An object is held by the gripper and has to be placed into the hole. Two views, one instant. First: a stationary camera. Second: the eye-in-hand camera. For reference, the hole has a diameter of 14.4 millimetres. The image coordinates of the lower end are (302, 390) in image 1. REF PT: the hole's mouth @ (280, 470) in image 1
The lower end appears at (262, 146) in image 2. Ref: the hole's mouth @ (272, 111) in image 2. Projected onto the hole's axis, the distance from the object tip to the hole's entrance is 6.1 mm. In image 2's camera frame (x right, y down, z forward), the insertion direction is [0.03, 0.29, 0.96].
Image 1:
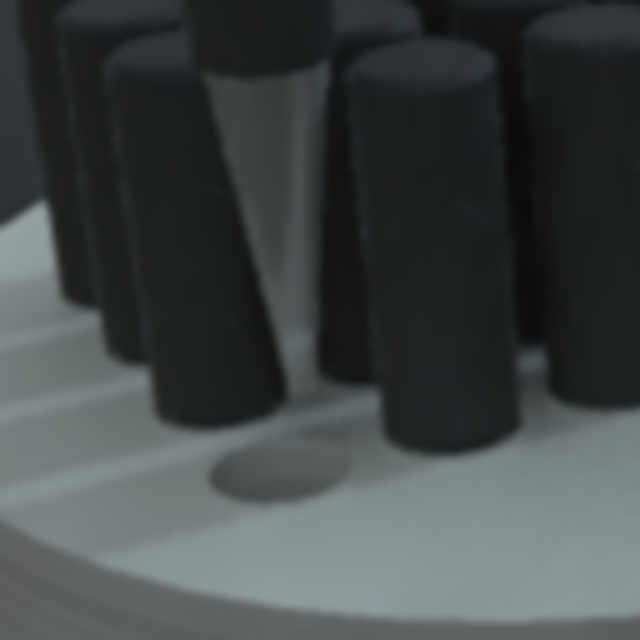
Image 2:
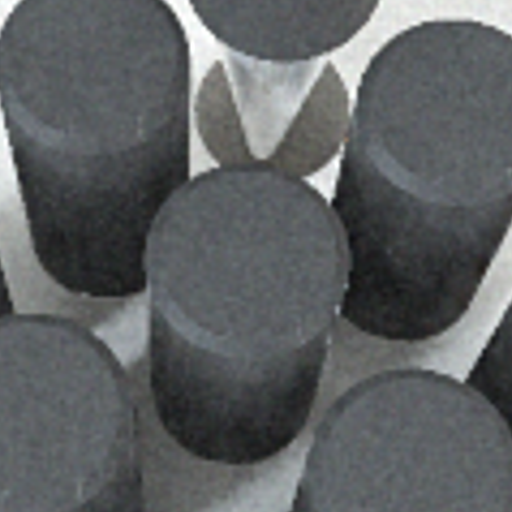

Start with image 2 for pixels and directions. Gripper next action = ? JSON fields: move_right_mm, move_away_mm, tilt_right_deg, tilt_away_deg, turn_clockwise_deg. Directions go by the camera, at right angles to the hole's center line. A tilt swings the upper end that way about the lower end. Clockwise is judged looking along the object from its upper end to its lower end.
{"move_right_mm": 0.5, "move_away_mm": 5.8, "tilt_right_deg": 0, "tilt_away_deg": 0, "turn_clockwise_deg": 0}
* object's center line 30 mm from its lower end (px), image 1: (270, 105)
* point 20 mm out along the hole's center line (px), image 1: (258, 284)
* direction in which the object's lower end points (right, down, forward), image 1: [0.09, 0.91, 0.42]
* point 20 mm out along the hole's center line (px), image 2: (284, 21)
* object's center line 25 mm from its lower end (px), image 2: (275, 30)
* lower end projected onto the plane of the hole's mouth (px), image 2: (259, 169)
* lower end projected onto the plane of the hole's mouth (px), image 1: (309, 444)
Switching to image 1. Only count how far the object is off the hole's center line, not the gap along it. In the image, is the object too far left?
No
